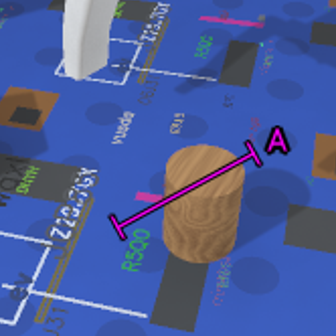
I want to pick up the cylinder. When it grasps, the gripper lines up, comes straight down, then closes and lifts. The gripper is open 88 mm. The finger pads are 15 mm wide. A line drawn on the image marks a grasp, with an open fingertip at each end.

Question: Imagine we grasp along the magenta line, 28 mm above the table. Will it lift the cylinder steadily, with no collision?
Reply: Yes
